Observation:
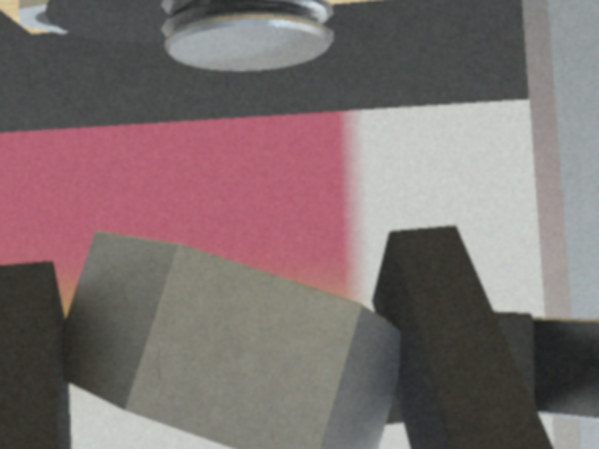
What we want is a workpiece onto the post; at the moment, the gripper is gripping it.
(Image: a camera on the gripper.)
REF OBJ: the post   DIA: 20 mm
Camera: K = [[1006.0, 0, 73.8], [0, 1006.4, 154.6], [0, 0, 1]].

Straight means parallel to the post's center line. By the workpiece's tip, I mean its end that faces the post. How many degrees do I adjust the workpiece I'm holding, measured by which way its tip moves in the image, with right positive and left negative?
-18°
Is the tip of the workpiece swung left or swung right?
It's swung right.
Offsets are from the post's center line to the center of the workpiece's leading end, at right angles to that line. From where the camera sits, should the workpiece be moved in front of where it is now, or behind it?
in front
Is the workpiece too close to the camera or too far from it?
Too far
